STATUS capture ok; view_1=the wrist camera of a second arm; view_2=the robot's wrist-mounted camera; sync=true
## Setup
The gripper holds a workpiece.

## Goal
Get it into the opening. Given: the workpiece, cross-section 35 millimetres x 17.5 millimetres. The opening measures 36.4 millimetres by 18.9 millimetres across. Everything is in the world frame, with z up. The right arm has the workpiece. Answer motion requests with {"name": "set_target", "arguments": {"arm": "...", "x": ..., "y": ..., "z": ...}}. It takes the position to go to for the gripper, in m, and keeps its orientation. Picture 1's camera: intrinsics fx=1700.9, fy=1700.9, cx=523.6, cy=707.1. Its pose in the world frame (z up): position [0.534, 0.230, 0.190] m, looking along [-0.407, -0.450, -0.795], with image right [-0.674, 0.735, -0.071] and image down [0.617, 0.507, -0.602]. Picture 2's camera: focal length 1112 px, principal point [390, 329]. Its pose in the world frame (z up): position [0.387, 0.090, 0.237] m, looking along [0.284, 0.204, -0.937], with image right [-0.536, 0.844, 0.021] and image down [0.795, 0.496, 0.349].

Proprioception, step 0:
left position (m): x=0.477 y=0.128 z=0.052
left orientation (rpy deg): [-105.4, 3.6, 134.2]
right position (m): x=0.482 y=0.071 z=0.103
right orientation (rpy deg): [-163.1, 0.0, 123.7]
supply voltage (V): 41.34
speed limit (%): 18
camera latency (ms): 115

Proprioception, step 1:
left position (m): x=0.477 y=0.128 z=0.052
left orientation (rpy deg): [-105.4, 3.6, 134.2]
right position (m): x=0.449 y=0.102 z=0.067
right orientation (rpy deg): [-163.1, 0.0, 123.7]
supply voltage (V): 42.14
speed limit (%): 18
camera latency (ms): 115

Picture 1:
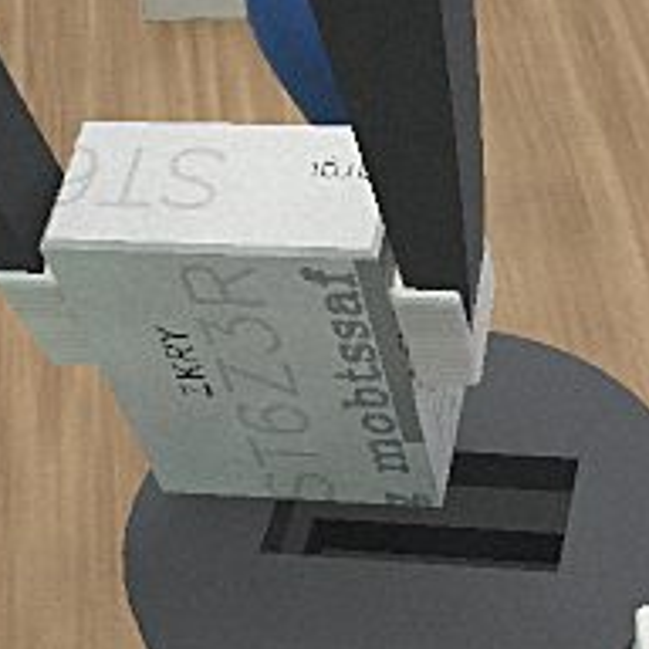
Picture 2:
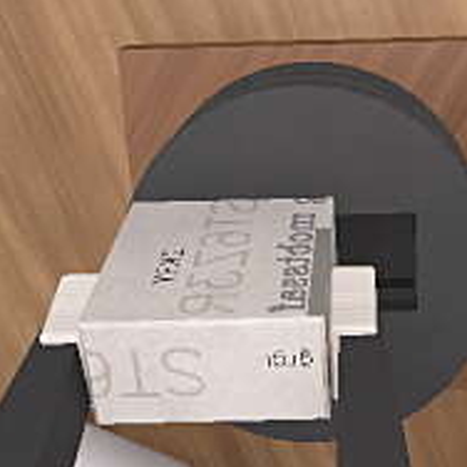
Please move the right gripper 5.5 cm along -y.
{"name": "set_target", "arguments": {"arm": "right", "x": 0.449, "y": 0.047, "z": 0.067}}
